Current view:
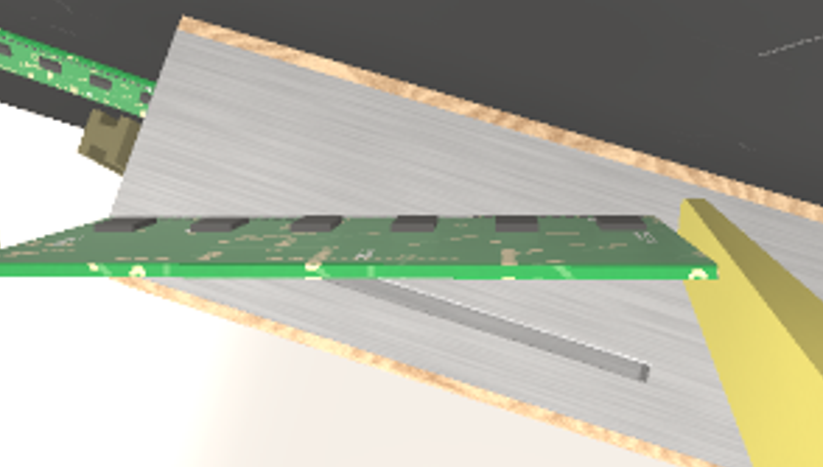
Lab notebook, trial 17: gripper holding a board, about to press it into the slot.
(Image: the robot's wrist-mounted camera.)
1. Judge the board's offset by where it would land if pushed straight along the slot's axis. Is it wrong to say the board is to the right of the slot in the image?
Yes

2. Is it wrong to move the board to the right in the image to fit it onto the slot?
No

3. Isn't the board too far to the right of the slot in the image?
No

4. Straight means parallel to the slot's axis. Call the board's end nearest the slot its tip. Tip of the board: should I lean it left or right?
Left.

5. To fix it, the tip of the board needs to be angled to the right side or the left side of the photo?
It needs to be angled to the left side.

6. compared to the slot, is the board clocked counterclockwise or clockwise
counterclockwise

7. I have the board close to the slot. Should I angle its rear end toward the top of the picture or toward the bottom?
Top

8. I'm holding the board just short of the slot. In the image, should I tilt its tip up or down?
Down

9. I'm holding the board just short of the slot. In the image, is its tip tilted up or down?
Up

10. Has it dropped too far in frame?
No

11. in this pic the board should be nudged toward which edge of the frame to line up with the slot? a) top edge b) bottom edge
b
